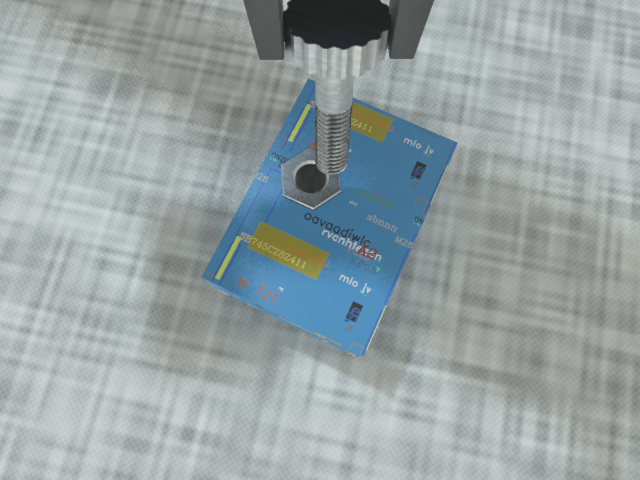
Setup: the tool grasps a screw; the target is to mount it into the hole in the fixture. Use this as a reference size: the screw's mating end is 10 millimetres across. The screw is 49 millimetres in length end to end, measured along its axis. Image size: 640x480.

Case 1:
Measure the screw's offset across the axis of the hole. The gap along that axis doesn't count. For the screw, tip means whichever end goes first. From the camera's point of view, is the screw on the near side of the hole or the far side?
The near side.
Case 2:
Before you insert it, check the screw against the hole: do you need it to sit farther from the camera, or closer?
Farther
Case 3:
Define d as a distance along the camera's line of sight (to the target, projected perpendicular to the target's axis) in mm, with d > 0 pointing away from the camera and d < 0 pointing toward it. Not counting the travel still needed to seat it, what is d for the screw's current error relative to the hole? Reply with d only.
-0.9
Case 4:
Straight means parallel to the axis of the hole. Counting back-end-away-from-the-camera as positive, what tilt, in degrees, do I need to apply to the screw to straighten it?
-18.3 degrees
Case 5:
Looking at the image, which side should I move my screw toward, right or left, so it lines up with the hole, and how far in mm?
Left, 6.4 mm
